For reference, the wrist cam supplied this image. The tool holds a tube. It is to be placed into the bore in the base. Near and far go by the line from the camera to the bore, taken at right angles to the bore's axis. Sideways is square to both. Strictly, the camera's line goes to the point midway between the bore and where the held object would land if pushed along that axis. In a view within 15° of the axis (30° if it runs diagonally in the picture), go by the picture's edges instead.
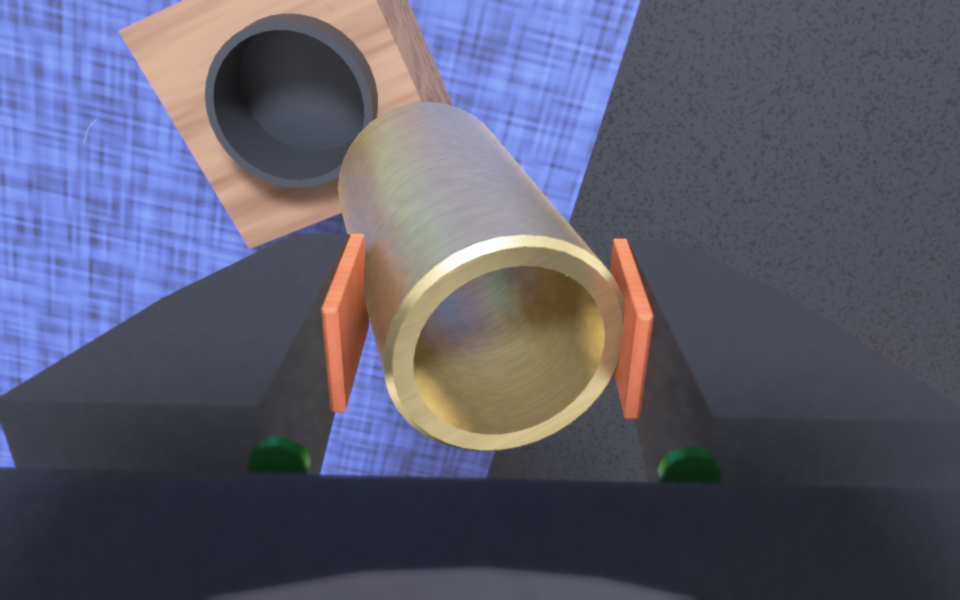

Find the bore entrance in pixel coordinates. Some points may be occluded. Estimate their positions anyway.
[289, 108]
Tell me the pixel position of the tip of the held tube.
[424, 187]
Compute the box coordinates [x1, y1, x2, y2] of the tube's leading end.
[339, 102, 507, 264]
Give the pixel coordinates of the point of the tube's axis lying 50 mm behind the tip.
[491, 317]
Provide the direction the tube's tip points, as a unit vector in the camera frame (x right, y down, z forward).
[-0.24, -0.48, 0.84]
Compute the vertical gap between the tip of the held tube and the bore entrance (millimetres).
47.4 mm
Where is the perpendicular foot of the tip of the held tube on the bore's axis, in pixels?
[232, 174]
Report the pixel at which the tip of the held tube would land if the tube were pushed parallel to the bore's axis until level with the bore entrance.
[439, 118]
